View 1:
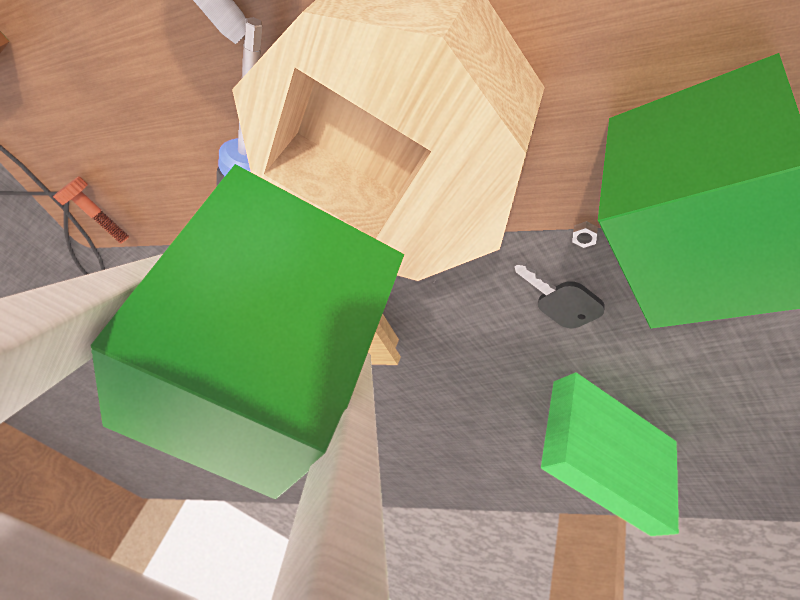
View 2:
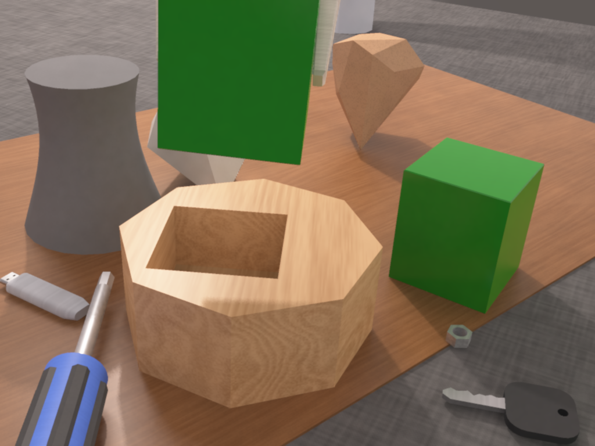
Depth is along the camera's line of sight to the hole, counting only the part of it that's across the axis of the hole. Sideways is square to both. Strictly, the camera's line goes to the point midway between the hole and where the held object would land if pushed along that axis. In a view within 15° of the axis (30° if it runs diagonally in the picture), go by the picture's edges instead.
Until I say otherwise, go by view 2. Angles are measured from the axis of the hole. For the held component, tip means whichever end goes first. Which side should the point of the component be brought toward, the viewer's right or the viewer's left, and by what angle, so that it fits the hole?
The viewer's right, 3°

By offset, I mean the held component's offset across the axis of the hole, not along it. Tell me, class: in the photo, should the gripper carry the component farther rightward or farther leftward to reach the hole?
It should carry it farther leftward.

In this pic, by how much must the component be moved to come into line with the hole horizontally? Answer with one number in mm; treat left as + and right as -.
+6 mm
